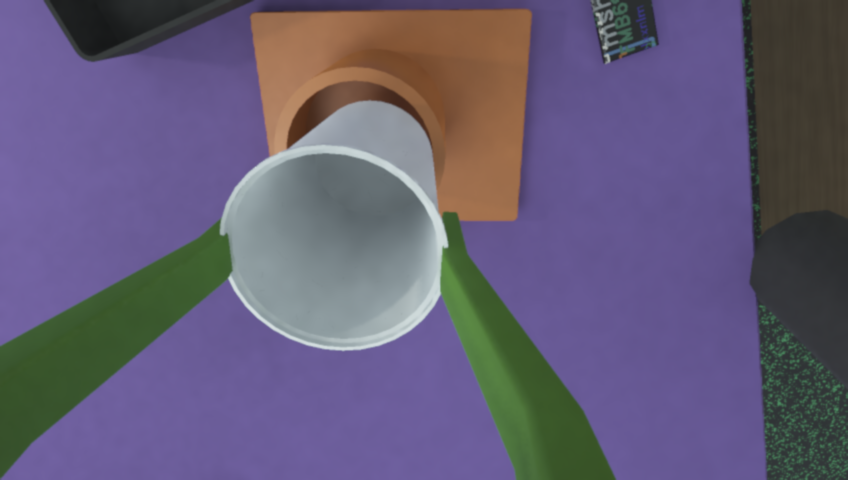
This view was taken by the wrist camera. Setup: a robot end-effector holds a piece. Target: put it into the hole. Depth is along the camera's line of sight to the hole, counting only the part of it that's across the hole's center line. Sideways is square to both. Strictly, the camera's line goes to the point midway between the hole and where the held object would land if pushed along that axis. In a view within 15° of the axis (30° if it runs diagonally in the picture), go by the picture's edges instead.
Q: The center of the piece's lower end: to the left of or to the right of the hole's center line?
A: right

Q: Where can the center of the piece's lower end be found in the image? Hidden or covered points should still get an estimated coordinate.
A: [373, 161]

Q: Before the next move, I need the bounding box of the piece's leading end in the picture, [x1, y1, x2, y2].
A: [313, 101, 432, 216]

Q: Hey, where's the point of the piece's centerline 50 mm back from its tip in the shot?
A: [354, 207]

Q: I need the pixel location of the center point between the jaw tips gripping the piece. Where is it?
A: [349, 225]

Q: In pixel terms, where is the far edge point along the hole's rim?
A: [332, 216]

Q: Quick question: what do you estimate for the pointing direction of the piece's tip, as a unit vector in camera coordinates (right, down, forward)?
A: [0.03, -0.43, 0.90]

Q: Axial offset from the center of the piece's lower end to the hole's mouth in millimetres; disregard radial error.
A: 2.2 mm

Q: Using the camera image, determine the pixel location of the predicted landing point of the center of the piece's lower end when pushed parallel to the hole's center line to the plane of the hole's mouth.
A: [373, 160]

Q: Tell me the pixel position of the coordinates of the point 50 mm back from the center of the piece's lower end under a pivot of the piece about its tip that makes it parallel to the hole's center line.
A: [354, 207]

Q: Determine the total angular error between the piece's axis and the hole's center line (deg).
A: 0.0°
